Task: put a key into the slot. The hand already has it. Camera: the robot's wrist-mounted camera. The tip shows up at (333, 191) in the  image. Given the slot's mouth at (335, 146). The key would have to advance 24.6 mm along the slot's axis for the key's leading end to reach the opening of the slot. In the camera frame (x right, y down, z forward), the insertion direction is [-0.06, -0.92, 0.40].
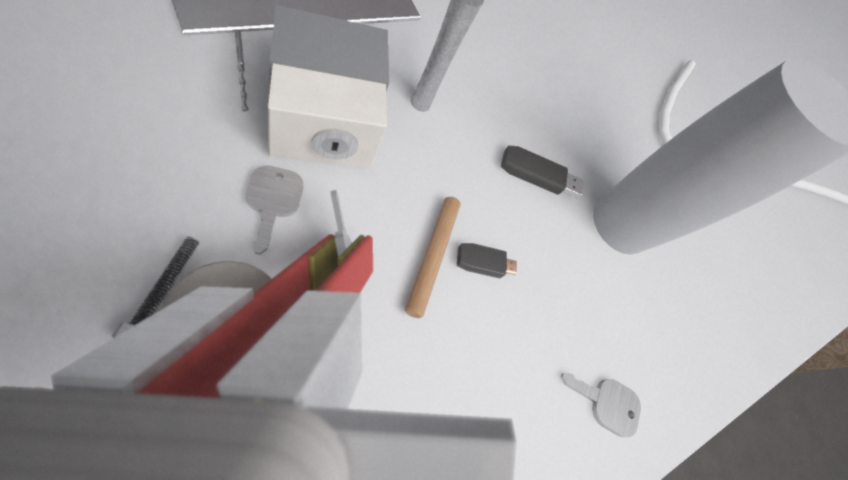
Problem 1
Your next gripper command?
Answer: Tilt the key's back end 12° to the left and 5° nearer to the camera, pivoting on its tip. Roll it 21° clockwise, as seen from its back end. Shift the key 1 mm further from the camera. Then guide it straight in.
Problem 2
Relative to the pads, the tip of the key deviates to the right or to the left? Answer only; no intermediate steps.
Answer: left
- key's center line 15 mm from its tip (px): (340, 222)
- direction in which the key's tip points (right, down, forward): [-0.24, -0.93, 0.26]
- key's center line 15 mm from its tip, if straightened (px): (333, 221)
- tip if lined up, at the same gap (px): (333, 192)
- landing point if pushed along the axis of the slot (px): (335, 145)
